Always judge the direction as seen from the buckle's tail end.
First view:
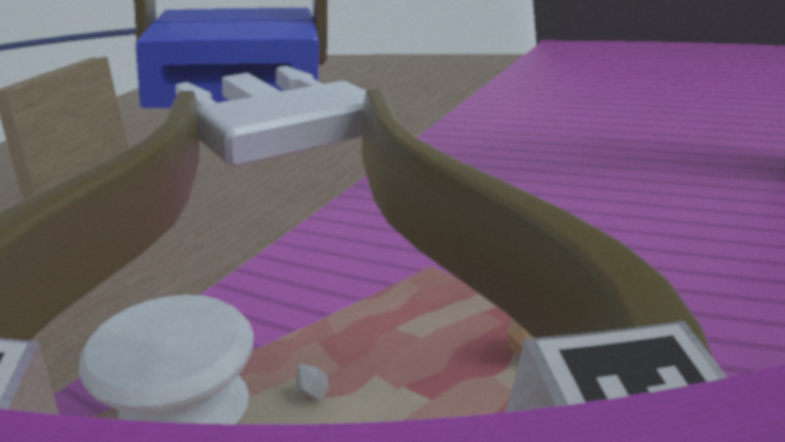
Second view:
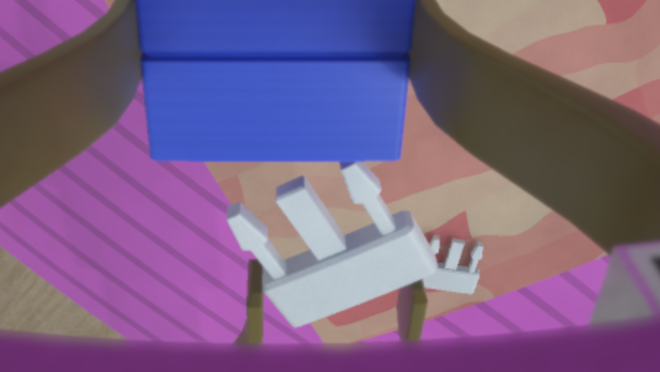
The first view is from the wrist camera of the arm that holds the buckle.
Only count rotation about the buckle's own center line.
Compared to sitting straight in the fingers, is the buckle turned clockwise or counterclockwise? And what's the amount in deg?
clockwise, 0.1°

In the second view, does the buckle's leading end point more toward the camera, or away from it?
toward
